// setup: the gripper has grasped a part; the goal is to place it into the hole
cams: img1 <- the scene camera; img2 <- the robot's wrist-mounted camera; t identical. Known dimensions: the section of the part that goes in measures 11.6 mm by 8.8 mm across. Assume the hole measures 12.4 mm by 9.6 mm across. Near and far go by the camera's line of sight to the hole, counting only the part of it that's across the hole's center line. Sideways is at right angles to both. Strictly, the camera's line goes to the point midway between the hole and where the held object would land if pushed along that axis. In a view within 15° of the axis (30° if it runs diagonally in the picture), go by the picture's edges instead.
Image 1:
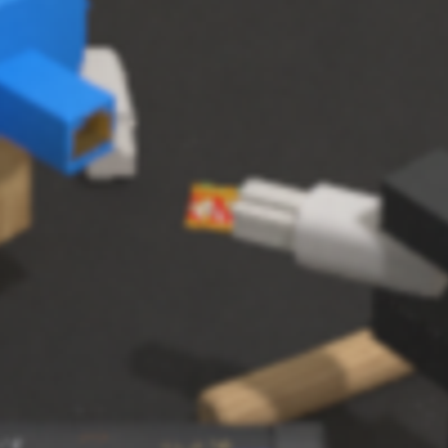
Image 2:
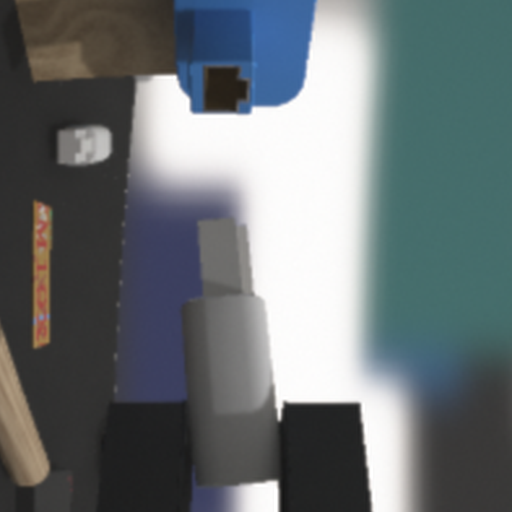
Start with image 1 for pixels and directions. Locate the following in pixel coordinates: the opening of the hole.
(92, 135)
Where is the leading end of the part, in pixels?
(244, 208)
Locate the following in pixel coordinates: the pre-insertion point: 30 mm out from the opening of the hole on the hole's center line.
(192, 192)
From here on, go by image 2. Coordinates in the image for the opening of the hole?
(221, 89)
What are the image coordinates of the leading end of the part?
(216, 232)
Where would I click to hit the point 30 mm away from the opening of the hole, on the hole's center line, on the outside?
(218, 176)
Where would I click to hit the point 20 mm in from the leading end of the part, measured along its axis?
(225, 335)
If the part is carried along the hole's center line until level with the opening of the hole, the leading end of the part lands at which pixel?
(221, 102)
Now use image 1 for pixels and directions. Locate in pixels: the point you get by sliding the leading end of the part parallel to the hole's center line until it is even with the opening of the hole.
(104, 129)
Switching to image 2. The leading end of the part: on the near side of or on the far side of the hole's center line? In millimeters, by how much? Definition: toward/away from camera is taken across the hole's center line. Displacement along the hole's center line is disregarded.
far side, 3.8 mm
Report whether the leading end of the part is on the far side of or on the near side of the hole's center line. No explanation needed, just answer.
far side
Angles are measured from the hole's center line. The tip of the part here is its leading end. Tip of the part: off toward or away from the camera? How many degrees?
Toward, 15°
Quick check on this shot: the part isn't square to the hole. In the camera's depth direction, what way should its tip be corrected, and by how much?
Away from the camera, 15°
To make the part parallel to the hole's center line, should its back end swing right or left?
left
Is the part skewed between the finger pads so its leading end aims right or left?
left
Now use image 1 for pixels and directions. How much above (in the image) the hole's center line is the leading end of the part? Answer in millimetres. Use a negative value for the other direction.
2.5
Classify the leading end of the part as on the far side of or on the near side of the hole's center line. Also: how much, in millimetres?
far side, 2.8 mm
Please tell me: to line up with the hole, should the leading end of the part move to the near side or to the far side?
near side
